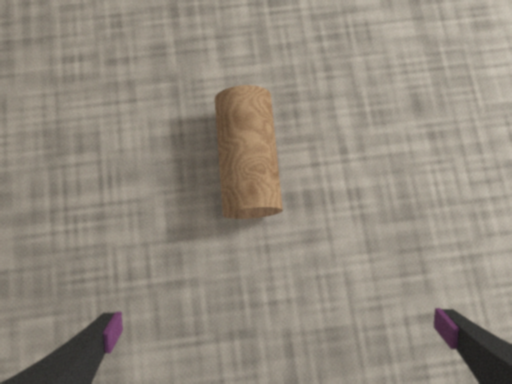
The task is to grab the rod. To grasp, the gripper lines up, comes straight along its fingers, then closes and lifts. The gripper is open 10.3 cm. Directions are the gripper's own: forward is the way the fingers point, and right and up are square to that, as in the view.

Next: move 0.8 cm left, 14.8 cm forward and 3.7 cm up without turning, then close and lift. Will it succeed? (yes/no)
yes

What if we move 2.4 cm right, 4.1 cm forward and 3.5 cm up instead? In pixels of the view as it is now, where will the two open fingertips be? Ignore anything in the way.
(205, 192) and (459, 190)

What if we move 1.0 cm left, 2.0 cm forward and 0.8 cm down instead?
(112, 315) and (385, 312)
